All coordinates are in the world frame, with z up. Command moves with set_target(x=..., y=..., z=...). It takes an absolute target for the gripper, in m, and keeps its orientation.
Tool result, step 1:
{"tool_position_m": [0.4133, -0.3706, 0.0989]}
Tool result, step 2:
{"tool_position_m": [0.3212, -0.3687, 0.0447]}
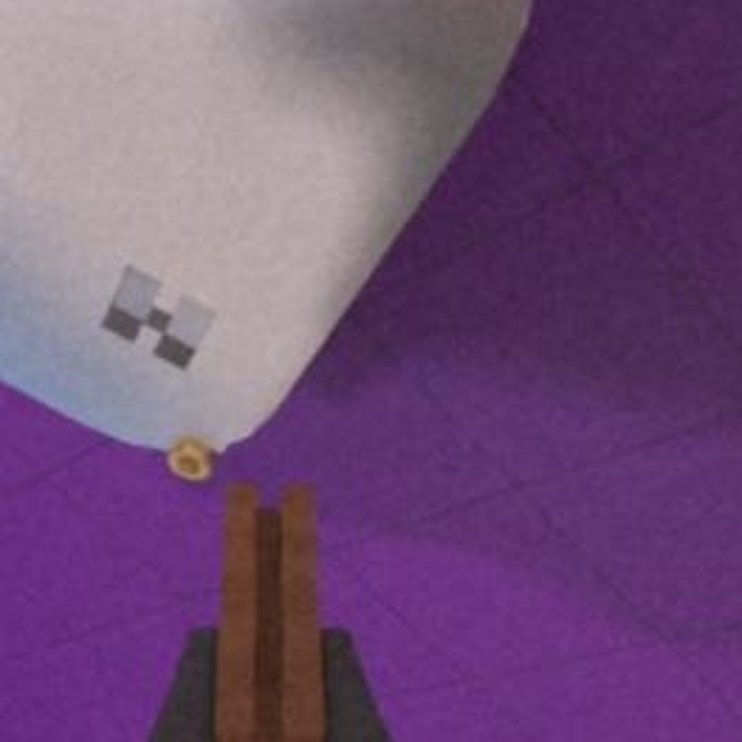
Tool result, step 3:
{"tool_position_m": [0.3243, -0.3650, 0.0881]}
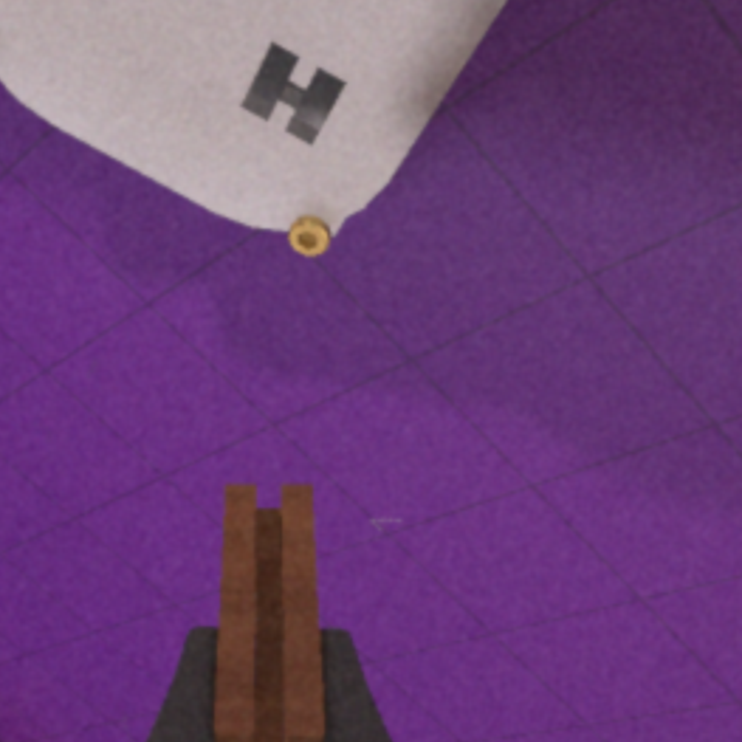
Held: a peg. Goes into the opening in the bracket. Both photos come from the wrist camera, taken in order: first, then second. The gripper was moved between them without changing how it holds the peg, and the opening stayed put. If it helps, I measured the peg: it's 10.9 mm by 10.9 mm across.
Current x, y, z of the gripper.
[0.3243, -0.3650, 0.0881]
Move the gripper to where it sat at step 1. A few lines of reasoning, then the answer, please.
Now at [0.3243, -0.3650, 0.0881]
Move by [0.0890, -0.0056, 0.0108]
x: 0.3243 + 0.0890 = 0.4133
y: -0.3650 - 0.0056 = -0.3706
z: 0.0881 + 0.0108 = 0.0989
Answer: set_target(x=0.4133, y=-0.3706, z=0.0989)
